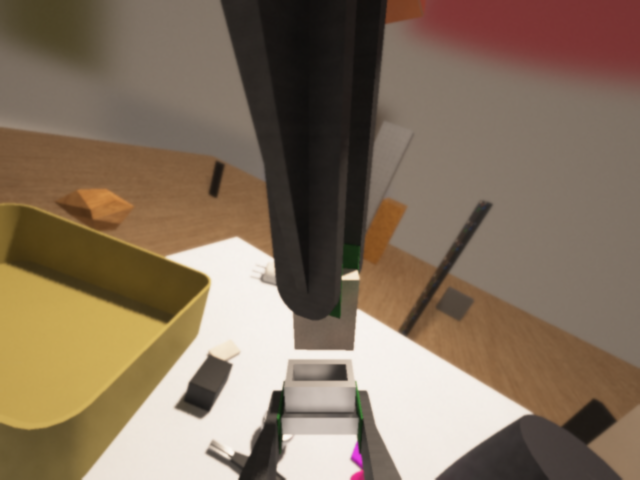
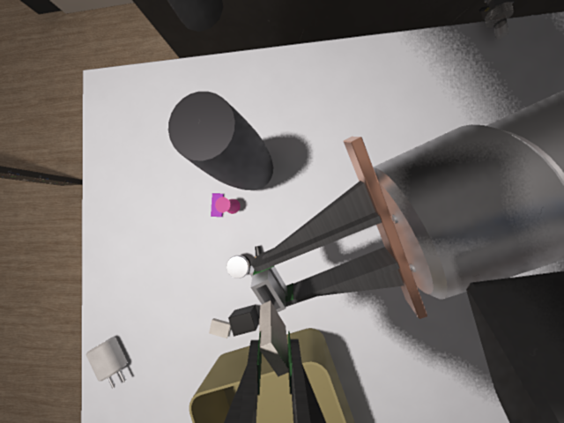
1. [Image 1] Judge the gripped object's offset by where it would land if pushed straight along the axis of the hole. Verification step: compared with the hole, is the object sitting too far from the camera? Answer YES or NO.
NO
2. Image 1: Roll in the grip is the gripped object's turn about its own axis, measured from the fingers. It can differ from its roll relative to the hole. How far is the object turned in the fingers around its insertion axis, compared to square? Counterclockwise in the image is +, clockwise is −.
27°
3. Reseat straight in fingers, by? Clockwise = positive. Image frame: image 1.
+27°
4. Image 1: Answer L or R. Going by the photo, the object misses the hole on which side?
R
